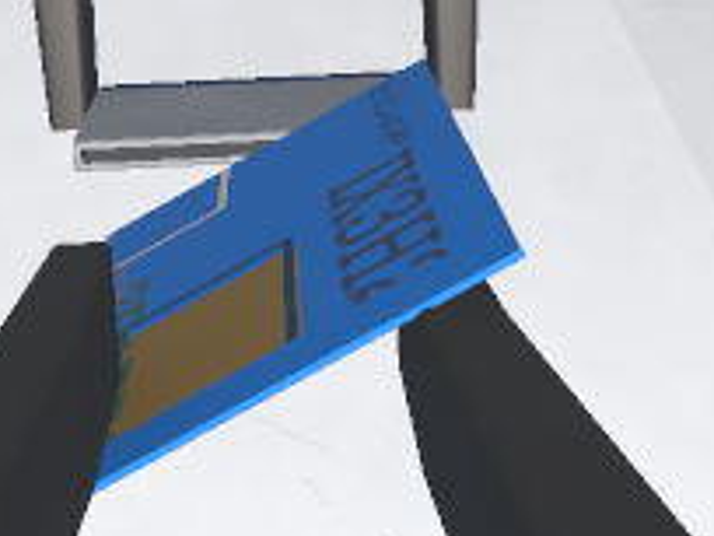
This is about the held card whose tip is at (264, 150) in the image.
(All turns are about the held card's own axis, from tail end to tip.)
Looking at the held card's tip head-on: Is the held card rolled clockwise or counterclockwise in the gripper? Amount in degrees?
Clockwise, 27°

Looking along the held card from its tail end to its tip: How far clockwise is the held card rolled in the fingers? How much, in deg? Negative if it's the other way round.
-27

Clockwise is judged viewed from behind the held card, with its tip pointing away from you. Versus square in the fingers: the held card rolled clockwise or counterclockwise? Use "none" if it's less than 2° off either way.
Counterclockwise

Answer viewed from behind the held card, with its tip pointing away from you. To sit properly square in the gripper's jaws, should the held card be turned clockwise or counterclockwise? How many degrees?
Clockwise, 27°
